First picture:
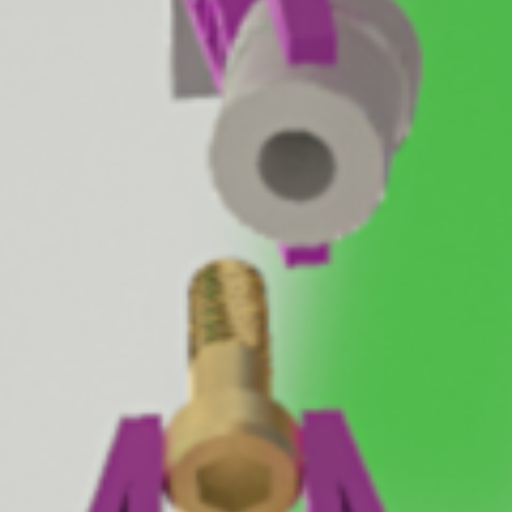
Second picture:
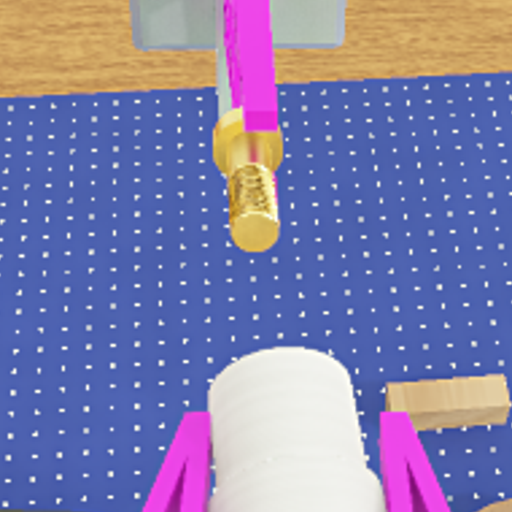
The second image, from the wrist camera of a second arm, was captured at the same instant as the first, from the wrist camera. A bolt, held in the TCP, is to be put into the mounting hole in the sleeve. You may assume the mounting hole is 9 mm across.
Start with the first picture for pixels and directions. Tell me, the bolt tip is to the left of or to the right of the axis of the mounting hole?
Left
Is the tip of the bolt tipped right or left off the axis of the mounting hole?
Left
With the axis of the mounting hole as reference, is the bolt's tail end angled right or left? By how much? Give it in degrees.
Right, 11.2°
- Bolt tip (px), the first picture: (227, 289)
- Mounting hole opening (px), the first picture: (296, 166)
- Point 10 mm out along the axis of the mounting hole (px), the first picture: (283, 206)
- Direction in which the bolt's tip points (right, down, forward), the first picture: [-0.04, -0.60, 0.80]
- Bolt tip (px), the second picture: (255, 233)
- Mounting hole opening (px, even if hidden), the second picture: (279, 391)
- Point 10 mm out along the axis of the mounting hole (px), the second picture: (272, 339)
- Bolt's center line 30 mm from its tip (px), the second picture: (247, 138)
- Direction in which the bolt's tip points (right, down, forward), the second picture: [0.08, 0.67, -0.73]
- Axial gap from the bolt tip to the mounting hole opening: 29.6 mm
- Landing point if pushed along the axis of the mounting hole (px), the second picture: (275, 380)
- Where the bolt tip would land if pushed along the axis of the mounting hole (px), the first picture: (271, 159)
